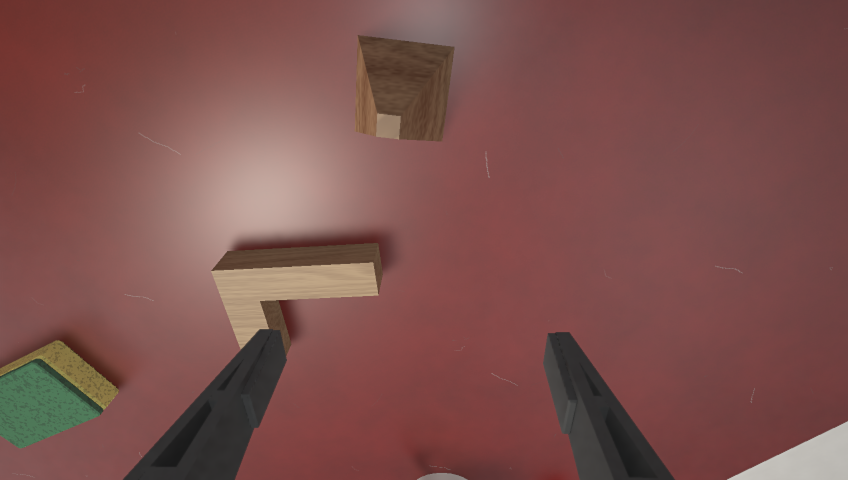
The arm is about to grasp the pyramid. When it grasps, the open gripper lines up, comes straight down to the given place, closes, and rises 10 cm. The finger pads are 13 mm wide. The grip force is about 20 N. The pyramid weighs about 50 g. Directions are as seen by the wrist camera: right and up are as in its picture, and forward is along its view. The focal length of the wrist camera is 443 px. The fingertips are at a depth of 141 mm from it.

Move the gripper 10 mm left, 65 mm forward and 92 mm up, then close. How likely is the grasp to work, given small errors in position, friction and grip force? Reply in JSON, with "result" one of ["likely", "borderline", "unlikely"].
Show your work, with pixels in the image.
Open fingertips: [306, 114] and [484, 113]
Their height above the table: 51 mm
Way in: clear.
The fingers overlap it by 25 mm from their tips.
Width at the pads: 24 mm
Once gripped, the pads press on it about 15° from head-on.
Weight: about 50 g
Center of mass: [398, 99], 1 mm horizontally from the middle of where it's gripped
The pads can hold that.
Answer: {"result": "likely"}

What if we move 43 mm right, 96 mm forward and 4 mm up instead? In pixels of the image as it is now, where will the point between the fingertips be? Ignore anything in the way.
[498, 296]

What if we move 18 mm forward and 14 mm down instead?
[414, 373]

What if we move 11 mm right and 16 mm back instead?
[451, 360]

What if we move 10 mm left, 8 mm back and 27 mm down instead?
[377, 443]

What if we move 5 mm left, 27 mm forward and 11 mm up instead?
[402, 299]

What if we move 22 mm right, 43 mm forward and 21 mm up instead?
[467, 270]

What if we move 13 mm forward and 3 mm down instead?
[414, 344]
